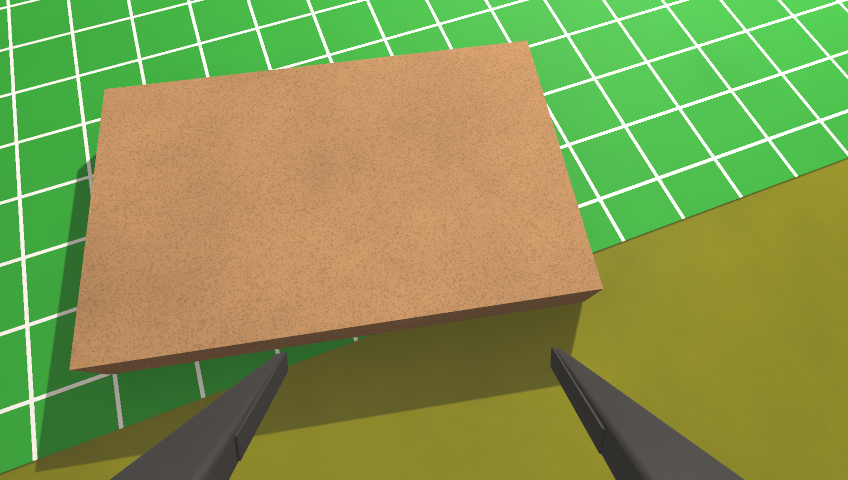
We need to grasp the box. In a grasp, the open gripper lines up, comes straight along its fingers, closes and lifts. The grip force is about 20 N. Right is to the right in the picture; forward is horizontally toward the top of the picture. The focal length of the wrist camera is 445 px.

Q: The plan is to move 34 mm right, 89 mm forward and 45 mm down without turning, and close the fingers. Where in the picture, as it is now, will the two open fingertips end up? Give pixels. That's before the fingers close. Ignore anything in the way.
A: [409, 172] and [577, 170]

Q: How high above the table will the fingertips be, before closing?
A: 14 mm

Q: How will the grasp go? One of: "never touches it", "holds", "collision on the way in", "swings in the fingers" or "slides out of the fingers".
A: collision on the way in
